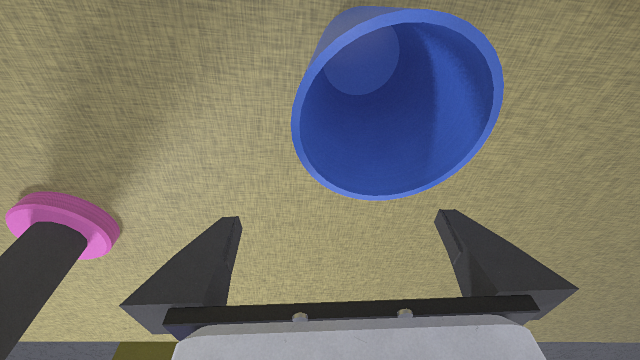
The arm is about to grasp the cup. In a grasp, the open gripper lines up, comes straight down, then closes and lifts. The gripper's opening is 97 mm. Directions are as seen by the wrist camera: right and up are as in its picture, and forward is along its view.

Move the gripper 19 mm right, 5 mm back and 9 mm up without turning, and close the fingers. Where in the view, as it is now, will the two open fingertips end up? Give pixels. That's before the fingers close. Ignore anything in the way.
[277, 205] and [480, 198]

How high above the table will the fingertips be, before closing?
105 mm

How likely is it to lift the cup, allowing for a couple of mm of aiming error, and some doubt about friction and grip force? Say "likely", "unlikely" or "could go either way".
unlikely

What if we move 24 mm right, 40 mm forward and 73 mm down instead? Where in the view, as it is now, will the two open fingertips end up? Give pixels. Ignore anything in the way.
[296, 324] and [445, 319]

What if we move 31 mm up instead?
[240, 160] and [436, 154]

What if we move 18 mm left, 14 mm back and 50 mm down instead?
[190, 338] and [408, 330]

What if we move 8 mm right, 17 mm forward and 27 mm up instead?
[264, 168] and [437, 162]

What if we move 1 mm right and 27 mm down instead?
[243, 277] and [438, 270]

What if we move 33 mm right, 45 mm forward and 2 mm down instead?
[310, 214] and [456, 209]

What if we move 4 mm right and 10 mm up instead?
[249, 201] and [444, 195]
